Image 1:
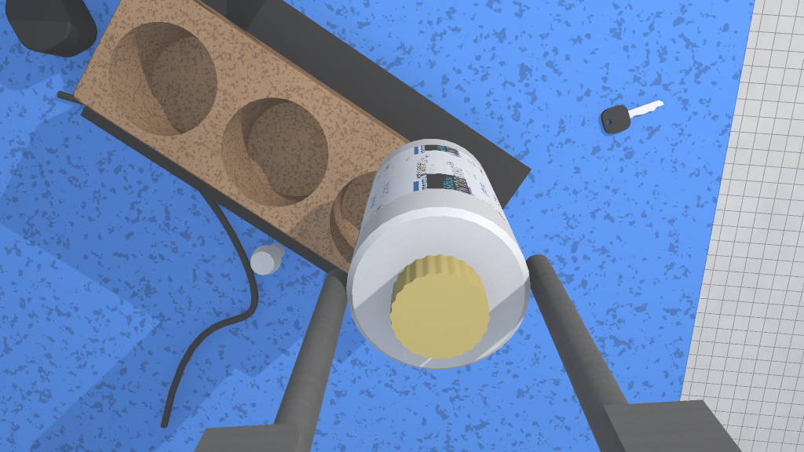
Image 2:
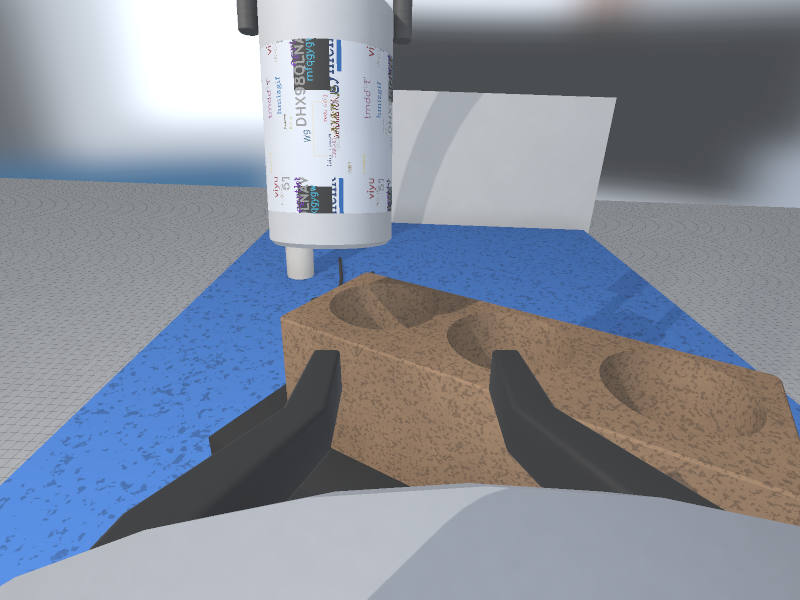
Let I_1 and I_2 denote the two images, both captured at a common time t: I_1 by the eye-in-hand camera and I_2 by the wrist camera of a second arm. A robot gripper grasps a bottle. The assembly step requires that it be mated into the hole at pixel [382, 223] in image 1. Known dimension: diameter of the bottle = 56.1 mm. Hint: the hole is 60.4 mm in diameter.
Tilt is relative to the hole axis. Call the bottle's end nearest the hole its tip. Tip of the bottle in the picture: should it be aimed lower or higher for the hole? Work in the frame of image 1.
lower

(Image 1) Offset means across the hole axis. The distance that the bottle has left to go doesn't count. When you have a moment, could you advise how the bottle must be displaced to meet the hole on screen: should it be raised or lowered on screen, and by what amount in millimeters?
Lowered, 21 mm

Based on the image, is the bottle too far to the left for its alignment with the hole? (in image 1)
No

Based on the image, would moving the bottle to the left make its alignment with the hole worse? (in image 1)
No

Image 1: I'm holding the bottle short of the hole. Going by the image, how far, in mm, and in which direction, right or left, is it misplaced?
26 mm, right
